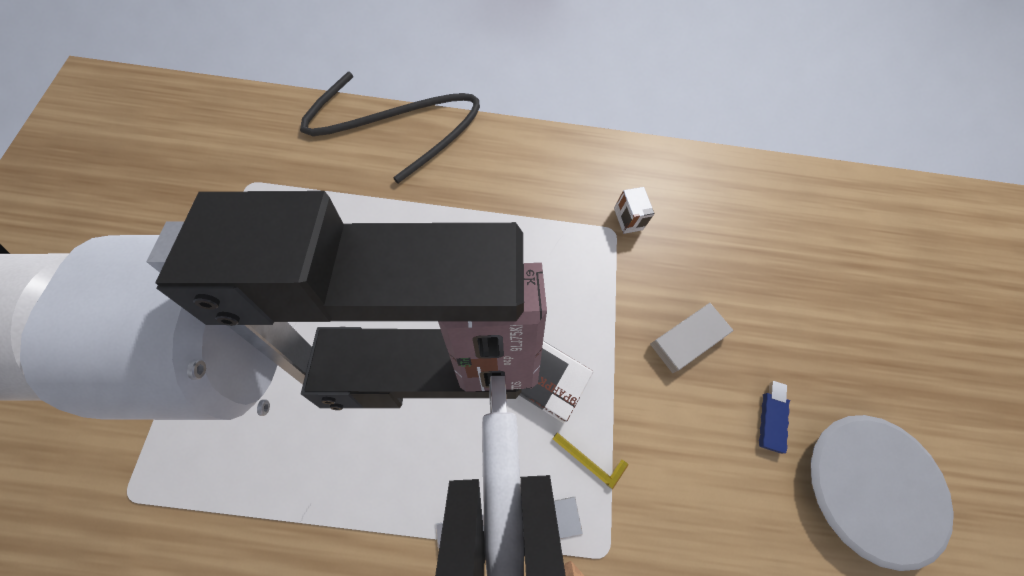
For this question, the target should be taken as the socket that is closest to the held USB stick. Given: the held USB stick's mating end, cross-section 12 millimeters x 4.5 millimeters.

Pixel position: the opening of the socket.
(493, 379)
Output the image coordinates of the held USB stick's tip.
(497, 381)
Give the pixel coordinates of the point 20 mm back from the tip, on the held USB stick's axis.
(499, 448)
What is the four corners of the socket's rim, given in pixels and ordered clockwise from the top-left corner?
(483, 372), (501, 372), (502, 385), (485, 386)
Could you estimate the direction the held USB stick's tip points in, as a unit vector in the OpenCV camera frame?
[-0.04, -0.86, 0.51]
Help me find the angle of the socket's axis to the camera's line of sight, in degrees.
70.9
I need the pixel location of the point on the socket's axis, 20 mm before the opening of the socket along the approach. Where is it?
(495, 446)
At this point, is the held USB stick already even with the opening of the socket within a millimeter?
Yes
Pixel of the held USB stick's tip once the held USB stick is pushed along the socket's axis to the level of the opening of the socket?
(496, 381)
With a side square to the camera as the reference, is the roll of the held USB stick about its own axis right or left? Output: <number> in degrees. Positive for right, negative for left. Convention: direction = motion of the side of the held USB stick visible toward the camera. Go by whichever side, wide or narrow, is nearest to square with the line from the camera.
3.6
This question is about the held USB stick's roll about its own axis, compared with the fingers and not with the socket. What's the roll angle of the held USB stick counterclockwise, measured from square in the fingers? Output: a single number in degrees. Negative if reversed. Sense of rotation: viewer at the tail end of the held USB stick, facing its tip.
-5.7
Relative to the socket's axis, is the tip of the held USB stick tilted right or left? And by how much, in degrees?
0.0°
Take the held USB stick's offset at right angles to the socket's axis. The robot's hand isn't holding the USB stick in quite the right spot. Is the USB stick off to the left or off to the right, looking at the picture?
It's off to the right.
